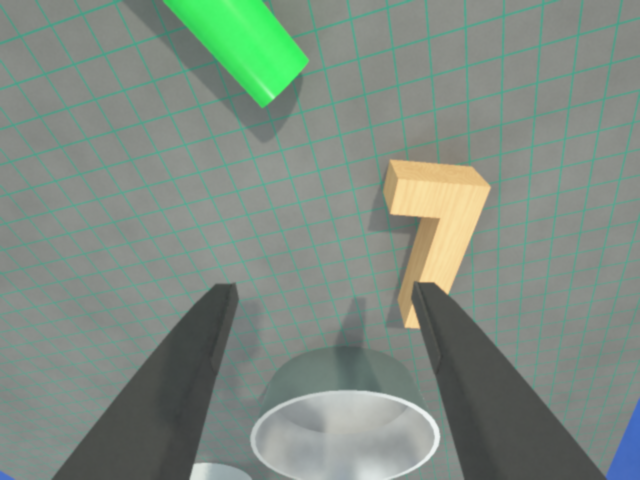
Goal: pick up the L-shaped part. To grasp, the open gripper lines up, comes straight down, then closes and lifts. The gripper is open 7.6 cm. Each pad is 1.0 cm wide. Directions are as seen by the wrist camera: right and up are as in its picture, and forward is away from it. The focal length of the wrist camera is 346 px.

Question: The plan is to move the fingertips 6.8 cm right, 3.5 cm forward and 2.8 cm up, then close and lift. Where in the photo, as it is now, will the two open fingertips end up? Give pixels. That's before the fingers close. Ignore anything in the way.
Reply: (380, 228) and (522, 226)

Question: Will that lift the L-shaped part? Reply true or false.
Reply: true

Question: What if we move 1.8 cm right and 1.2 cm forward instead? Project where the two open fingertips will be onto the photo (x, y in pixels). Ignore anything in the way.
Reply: (282, 287) and (444, 285)

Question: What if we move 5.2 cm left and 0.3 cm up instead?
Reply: (118, 283) and (292, 282)

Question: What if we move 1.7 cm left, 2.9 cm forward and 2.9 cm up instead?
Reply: (218, 226) and (364, 225)

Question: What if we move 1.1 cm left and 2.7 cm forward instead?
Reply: (228, 283) and (377, 282)

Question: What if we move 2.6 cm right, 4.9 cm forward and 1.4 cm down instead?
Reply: (303, 303) and (435, 302)

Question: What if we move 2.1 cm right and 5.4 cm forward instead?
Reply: (295, 277) and (423, 276)

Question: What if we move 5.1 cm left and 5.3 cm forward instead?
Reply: (171, 277) and (300, 276)

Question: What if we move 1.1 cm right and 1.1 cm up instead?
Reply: (261, 266) and (436, 264)
